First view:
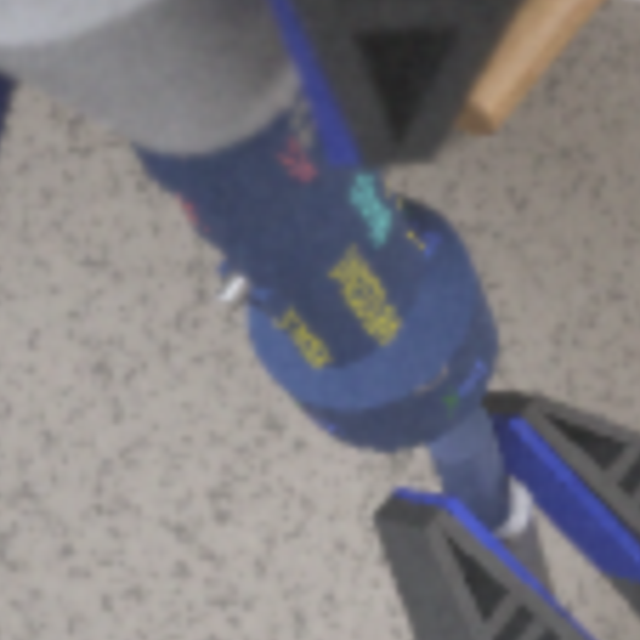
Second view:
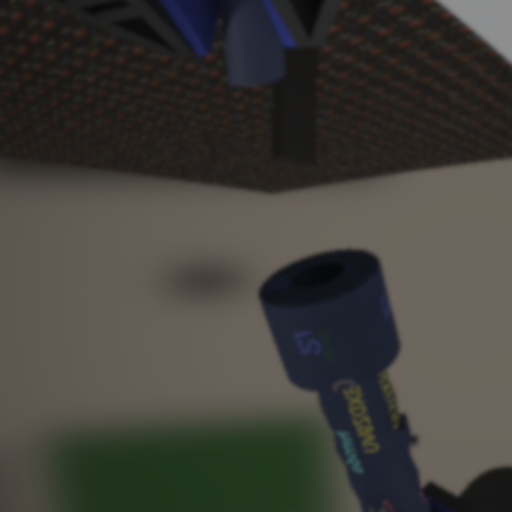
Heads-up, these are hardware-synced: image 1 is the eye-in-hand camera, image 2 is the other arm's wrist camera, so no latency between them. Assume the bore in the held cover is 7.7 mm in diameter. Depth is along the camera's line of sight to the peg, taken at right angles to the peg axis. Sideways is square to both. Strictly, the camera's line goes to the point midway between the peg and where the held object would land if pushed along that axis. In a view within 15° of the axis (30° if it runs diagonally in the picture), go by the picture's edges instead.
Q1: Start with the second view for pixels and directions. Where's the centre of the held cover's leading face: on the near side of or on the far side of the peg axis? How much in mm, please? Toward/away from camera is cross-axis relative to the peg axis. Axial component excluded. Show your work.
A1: The second view: leading end at (317, 274), peg at (257, 78)
The first view: leading end at (393, 351), peg at (457, 430)
Let g be the gap along the axis, d the offset away from the second view's camera, and s the offset to the right in the second view
s ≈ 4.2 mm
In the second view it looks 27.5 mm out along the axis: 0.98 g - 0.2 d + 0.01 s = 27.5
In the first view it looks 8.1 mm out along the axis: 0.47 g + 0.85 d - 0.24 s = 8.1
Solving: g = 27.1 mm, d = -4.3 mm
So: 4.3 mm to the near side

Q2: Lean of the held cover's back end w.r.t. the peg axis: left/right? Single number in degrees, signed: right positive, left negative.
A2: 6

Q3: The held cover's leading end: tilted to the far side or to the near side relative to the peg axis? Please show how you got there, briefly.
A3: Leading end at (317, 274)
30 mm back along its center line: (370, 439)
If it were straight, that would be at (345, 425)
The difference has a component of 21.6 px to the near side
At about 4.37 px/mm, that's 21.6 / 4.37 = 4.9 mm
Its back end leans asin(4.9 / 30) = 9° that way, so its leading end points to the far side
So: Far side
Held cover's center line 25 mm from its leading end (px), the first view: (323, 241)
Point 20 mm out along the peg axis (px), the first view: (424, 332)
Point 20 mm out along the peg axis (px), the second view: (278, 220)
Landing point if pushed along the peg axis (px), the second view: (292, 80)
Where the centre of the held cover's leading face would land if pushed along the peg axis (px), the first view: (444, 483)
